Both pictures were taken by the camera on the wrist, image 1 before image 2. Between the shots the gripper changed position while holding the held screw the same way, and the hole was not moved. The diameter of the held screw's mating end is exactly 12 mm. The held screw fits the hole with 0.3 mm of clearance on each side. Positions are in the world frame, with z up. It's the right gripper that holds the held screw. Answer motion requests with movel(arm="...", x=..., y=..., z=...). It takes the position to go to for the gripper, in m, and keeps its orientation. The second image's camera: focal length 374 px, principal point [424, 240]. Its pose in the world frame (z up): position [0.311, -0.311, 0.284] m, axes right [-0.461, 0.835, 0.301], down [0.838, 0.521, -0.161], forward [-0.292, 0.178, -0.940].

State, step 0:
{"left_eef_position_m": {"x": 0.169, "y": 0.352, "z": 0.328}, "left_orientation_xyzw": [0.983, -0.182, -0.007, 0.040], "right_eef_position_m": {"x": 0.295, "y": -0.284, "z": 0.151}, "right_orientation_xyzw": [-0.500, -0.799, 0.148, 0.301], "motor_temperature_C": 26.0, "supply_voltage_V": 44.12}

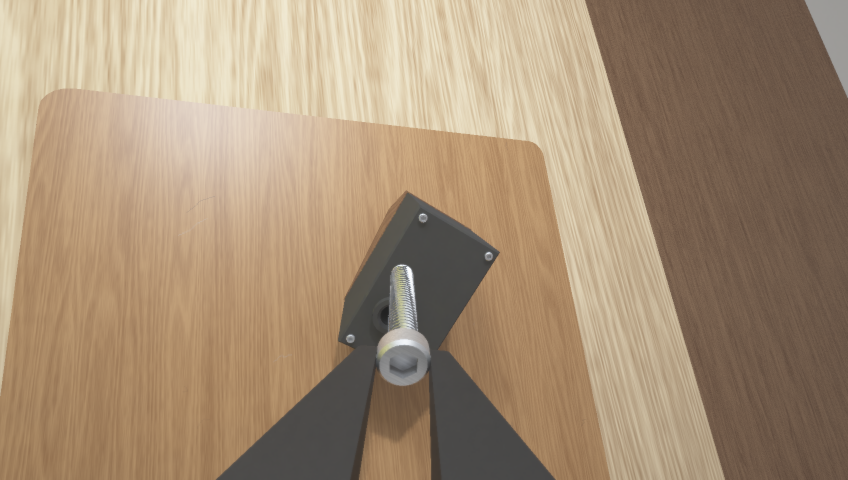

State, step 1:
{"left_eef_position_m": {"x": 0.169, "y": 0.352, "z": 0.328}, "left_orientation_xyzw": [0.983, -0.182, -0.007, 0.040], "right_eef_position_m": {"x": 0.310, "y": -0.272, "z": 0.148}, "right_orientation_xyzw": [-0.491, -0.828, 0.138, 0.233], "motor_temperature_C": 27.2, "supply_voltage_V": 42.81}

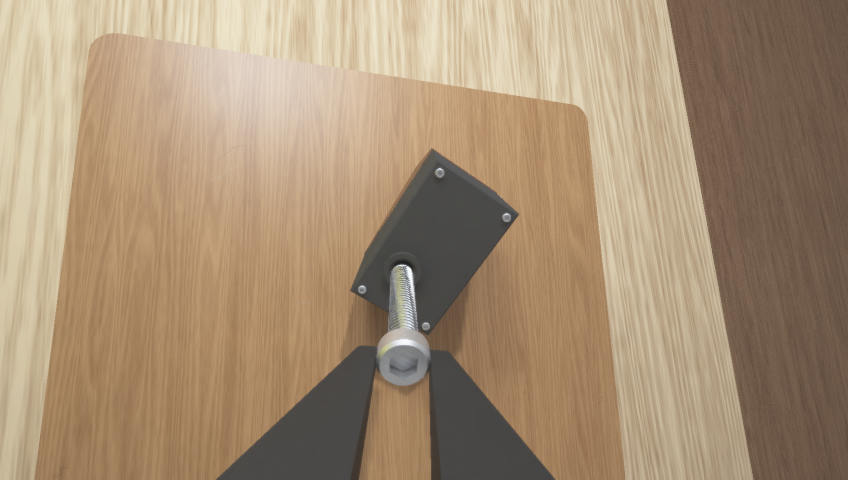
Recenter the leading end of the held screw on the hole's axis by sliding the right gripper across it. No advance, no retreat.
movel(arm="right", x=0.314, y=-0.270, z=0.146)

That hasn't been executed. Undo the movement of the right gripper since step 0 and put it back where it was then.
movel(arm="right", x=0.295, y=-0.284, z=0.151)

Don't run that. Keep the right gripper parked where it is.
movel(arm="right", x=0.310, y=-0.272, z=0.148)

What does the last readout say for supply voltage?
42.81 V
